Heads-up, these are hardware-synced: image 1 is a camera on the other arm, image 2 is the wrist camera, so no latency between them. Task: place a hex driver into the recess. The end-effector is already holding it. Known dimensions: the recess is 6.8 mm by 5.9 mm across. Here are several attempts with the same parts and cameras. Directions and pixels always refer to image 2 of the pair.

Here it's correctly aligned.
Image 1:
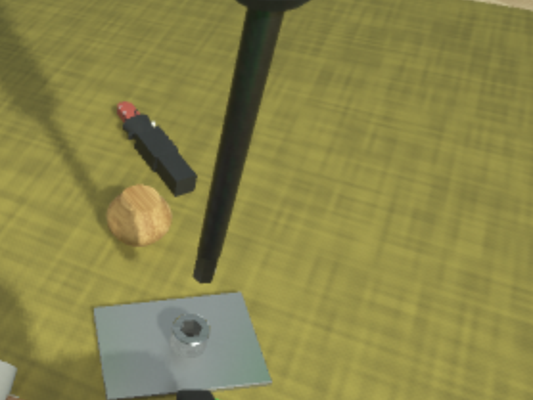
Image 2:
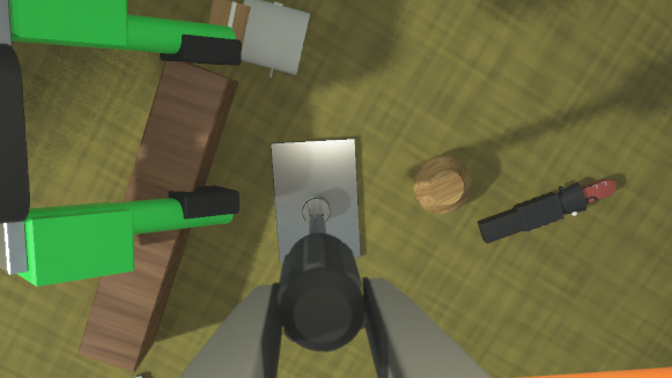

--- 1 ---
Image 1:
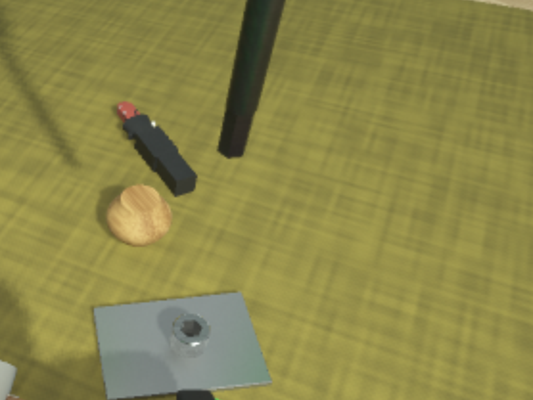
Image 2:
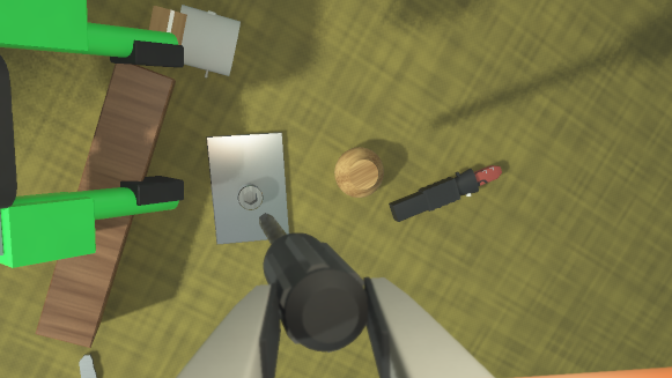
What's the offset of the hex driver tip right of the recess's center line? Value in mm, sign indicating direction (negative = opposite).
+0.1
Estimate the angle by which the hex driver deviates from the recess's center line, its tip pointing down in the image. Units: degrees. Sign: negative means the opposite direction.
0
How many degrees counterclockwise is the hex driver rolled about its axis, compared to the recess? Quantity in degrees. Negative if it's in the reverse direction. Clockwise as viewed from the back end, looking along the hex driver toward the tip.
0
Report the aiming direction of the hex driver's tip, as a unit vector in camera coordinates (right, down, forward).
[-0.22, -0.23, 0.95]

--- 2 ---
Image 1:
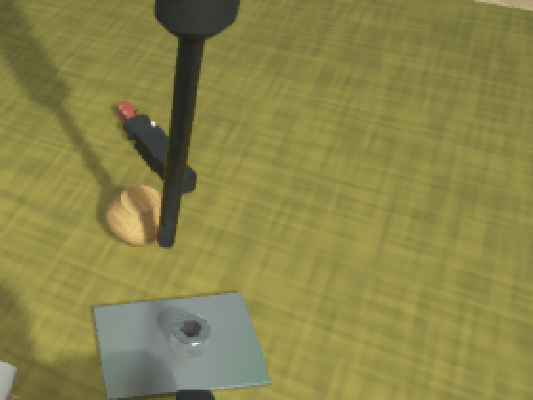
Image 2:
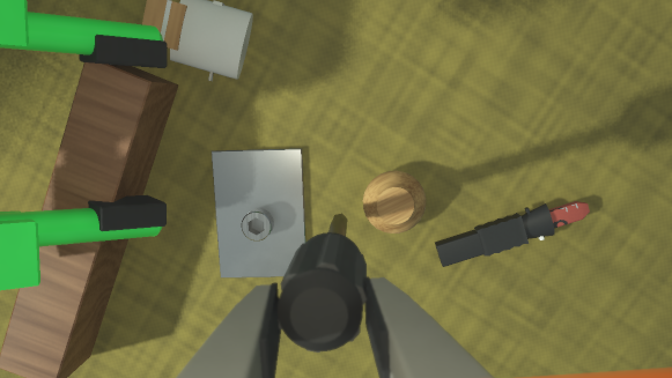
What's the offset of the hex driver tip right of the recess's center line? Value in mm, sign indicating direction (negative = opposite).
+31.9
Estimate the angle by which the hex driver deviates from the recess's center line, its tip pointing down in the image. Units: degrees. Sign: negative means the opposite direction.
0
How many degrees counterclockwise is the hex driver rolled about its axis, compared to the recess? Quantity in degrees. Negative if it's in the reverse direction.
-19
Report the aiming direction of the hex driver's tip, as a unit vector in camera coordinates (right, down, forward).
[0.03, -0.23, 0.97]
